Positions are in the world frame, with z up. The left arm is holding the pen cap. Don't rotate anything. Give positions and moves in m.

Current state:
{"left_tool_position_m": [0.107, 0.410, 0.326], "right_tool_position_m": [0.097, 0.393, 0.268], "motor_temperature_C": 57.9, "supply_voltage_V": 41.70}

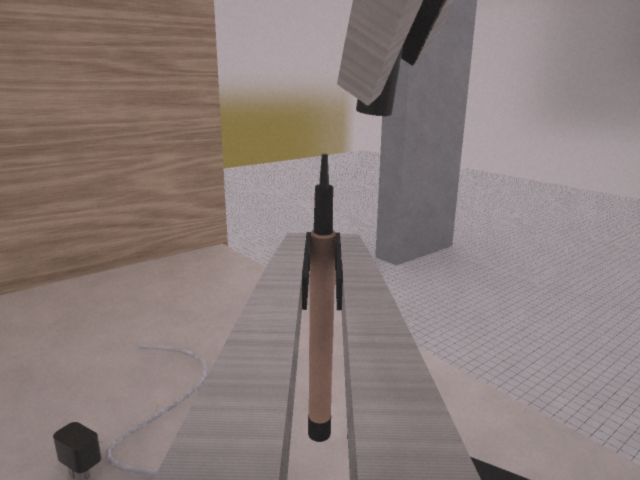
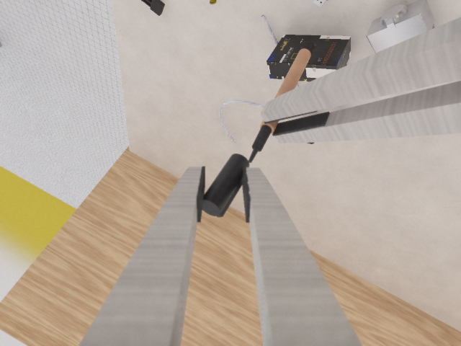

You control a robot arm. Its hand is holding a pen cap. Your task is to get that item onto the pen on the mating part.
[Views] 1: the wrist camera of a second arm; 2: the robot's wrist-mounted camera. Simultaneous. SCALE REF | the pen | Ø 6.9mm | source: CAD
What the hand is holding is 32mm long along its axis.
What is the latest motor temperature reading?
57.9 C
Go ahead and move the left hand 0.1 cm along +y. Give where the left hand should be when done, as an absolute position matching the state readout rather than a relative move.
[0.107, 0.411, 0.326]
